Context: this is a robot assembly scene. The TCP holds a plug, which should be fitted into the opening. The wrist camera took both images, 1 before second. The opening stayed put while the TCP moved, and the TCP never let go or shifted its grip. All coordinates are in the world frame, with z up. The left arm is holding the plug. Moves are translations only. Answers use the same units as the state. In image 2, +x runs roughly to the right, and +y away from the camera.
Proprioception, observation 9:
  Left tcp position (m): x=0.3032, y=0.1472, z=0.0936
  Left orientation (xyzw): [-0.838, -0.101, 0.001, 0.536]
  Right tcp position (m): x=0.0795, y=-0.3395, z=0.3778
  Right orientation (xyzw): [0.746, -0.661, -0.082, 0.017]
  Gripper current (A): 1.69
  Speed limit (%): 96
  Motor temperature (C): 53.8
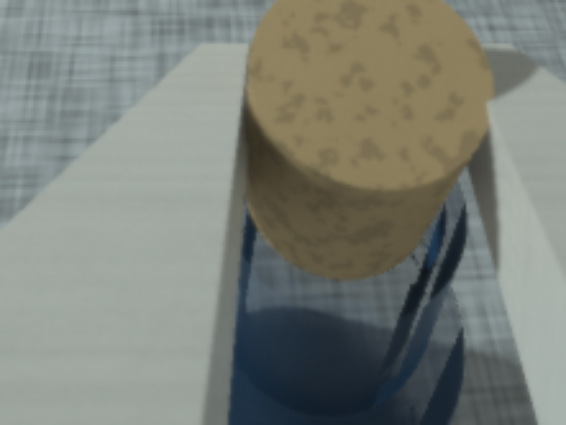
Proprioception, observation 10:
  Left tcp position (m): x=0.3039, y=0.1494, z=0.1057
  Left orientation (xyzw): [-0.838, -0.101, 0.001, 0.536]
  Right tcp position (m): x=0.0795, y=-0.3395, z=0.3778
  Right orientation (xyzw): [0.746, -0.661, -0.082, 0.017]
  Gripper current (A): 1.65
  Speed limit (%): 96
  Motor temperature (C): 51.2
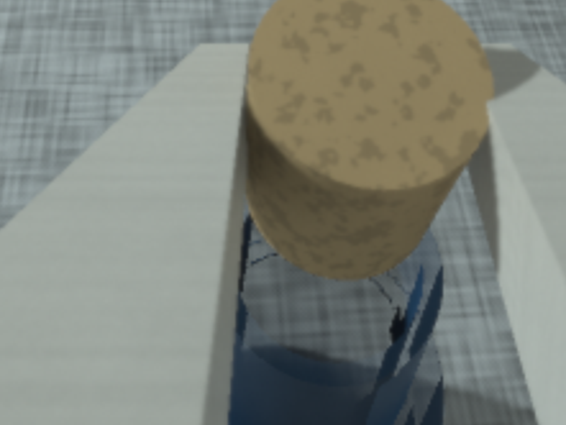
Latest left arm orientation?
[-0.838, -0.101, 0.001, 0.536]
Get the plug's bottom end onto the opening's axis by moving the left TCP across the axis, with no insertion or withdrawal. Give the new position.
x=0.3052, y=0.1497, z=0.1057
